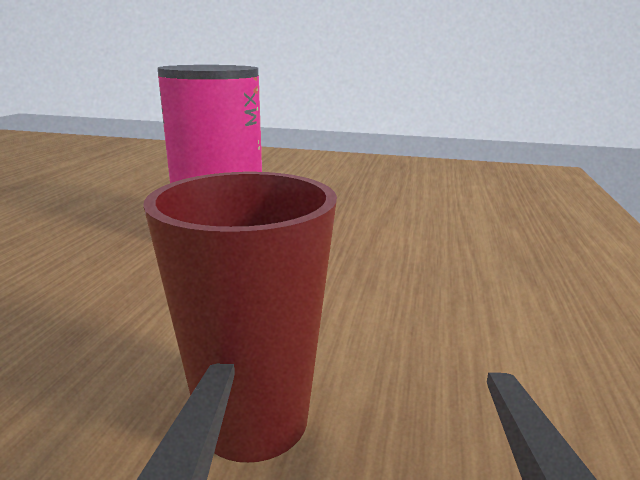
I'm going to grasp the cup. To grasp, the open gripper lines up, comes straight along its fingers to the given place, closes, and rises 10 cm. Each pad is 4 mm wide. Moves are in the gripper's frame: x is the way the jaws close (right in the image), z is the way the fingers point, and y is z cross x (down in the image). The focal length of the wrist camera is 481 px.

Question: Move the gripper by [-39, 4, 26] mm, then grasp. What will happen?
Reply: It's held firmly, and lifts cleanly.
